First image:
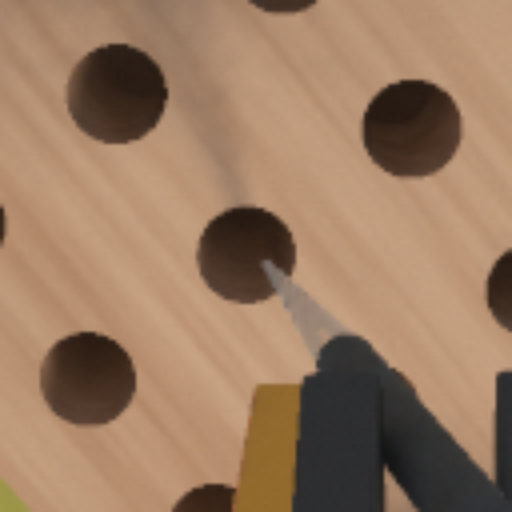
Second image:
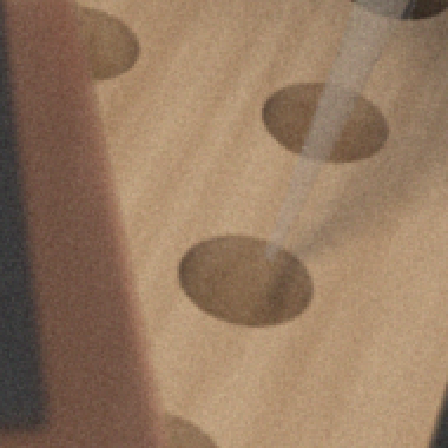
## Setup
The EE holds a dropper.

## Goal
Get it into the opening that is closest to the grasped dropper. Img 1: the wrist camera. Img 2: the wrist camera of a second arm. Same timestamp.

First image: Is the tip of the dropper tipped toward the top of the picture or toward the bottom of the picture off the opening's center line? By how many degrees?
Down, 1°

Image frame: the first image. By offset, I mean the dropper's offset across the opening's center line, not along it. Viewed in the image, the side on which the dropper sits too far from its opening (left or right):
Right

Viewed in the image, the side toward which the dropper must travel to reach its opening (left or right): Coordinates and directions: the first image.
Left

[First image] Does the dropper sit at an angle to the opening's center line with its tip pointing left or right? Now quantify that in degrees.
Left, 9°
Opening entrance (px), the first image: (246, 255)
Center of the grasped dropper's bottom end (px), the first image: (266, 263)
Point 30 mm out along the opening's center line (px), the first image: (241, 305)
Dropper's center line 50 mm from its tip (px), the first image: (338, 352)
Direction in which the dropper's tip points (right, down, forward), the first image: [-0.27, -0.33, 0.90]
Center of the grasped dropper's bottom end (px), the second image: (270, 256)
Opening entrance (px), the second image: (245, 280)
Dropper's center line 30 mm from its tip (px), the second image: (361, 45)
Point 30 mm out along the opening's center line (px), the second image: (299, 43)
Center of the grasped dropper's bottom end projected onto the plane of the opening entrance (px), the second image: (260, 297)
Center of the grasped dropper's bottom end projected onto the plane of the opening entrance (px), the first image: (266, 255)

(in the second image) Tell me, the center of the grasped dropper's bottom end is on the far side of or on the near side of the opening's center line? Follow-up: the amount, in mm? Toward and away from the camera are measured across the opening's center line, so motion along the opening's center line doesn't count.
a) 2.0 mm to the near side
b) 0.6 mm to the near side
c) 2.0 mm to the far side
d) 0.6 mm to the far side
a

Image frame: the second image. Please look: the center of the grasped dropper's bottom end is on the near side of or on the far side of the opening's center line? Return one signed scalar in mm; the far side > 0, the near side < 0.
-2.0
